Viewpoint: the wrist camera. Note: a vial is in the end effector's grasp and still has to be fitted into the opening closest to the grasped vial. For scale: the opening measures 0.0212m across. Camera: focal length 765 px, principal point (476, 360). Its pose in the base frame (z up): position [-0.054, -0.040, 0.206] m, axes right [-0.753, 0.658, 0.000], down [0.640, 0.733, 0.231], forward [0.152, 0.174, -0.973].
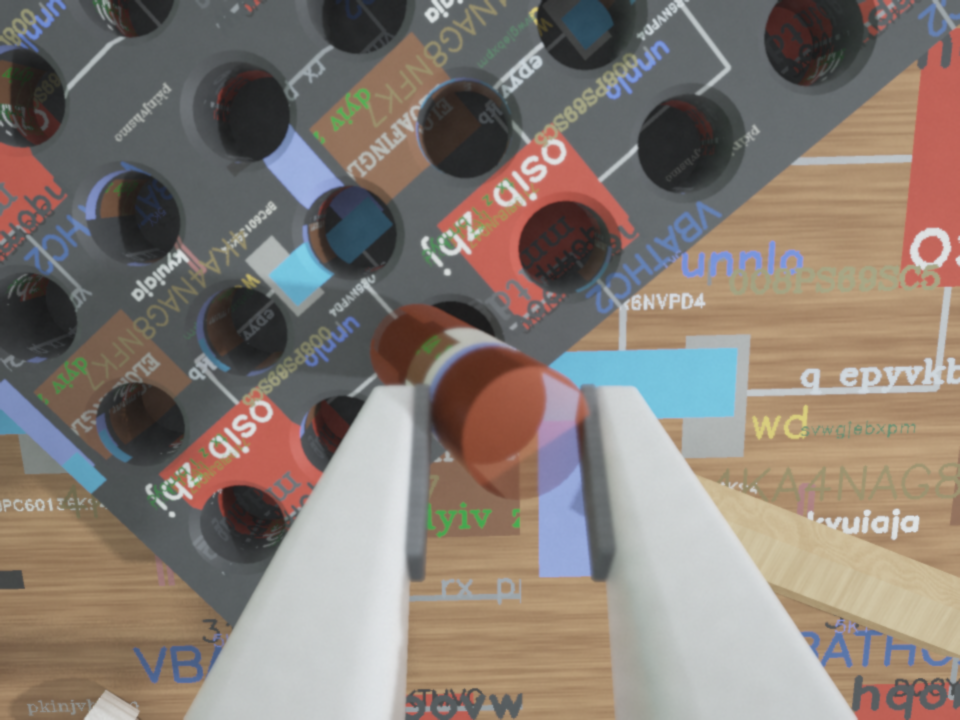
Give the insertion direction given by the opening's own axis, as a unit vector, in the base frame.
[0.00, 0.00, -1.00]
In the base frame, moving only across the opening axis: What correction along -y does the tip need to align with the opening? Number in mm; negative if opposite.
-6.4
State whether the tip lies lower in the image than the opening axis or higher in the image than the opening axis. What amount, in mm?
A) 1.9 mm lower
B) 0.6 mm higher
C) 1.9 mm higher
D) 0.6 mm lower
C
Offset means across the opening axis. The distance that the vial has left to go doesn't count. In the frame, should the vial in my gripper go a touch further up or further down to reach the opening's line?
down
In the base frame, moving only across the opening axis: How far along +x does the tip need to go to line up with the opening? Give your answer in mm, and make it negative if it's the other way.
-4.5
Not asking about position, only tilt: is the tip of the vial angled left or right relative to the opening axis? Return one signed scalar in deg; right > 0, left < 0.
-20
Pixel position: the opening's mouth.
(450, 347)
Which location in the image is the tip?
(414, 348)
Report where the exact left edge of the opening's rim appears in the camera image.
(405, 347)
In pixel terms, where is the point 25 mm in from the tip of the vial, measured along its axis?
(450, 375)
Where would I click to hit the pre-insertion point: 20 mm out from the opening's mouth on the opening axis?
(447, 368)
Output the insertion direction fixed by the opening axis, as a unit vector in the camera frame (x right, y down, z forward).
[0.00, -0.23, 0.97]
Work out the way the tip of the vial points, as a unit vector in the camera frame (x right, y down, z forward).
[-0.34, -0.22, 0.91]
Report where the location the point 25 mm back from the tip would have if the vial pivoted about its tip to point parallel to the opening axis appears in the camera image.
(404, 377)
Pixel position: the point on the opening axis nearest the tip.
(449, 357)
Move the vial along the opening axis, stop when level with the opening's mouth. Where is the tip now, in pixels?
(417, 339)
